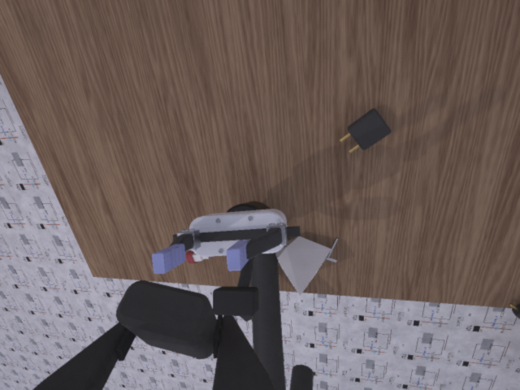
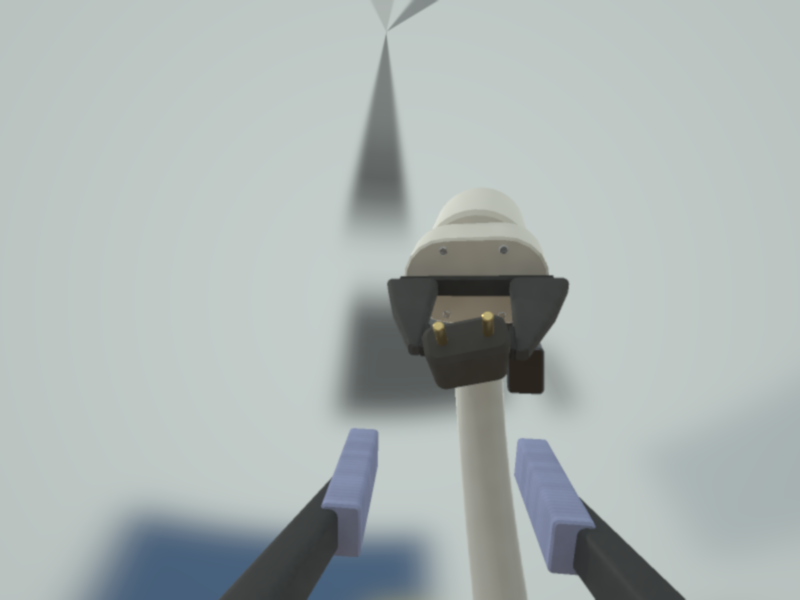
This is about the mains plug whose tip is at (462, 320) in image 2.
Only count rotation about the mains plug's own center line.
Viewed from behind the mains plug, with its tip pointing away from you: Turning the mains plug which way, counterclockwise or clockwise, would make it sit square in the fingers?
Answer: counterclockwise
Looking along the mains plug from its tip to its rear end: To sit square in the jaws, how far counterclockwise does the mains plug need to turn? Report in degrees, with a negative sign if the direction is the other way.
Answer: -14
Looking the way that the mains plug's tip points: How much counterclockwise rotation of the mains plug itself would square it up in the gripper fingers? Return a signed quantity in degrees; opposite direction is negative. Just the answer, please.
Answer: 14
